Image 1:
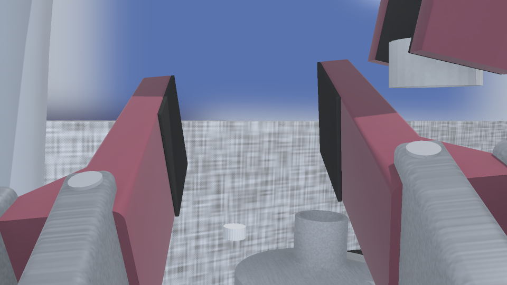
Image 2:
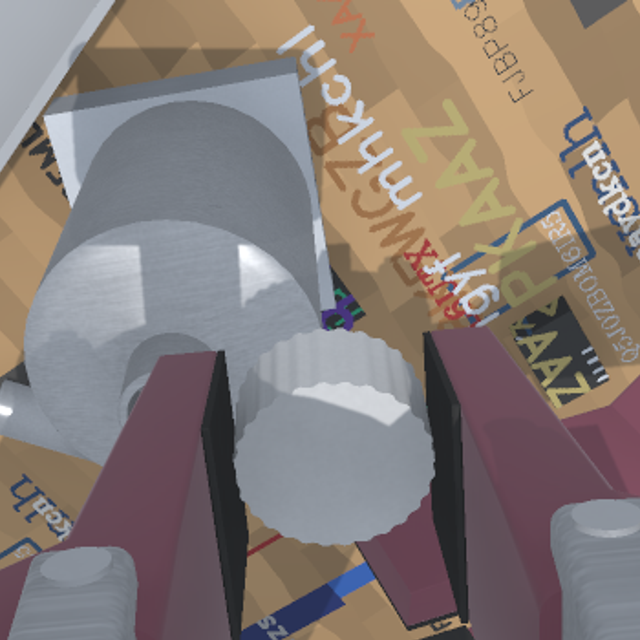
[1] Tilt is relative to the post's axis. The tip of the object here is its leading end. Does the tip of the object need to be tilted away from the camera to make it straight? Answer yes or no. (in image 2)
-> yes
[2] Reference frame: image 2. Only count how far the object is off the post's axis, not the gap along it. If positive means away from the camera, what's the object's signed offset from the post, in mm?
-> -25.8 mm
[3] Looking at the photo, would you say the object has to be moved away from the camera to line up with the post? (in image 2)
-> Yes
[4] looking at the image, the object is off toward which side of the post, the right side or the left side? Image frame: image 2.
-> the right side
